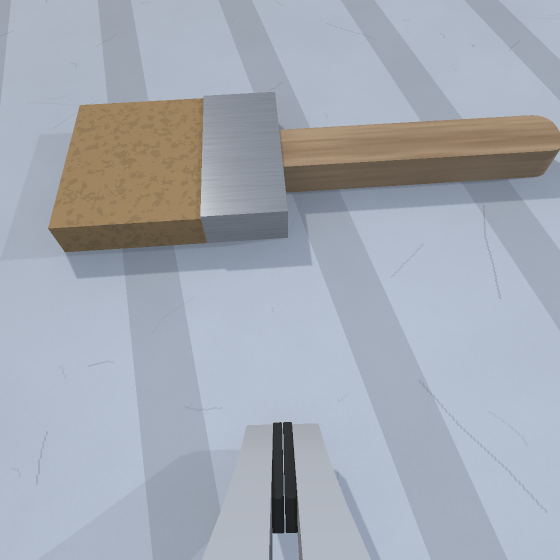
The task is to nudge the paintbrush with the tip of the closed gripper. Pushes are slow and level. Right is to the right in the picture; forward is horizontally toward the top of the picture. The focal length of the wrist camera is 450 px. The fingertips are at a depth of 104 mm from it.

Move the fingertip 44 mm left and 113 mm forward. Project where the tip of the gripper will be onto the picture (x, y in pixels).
[162, 118]

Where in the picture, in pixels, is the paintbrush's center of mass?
[261, 161]

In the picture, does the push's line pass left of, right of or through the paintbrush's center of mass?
Left of it

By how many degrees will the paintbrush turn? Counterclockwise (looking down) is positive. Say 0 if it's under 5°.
-31
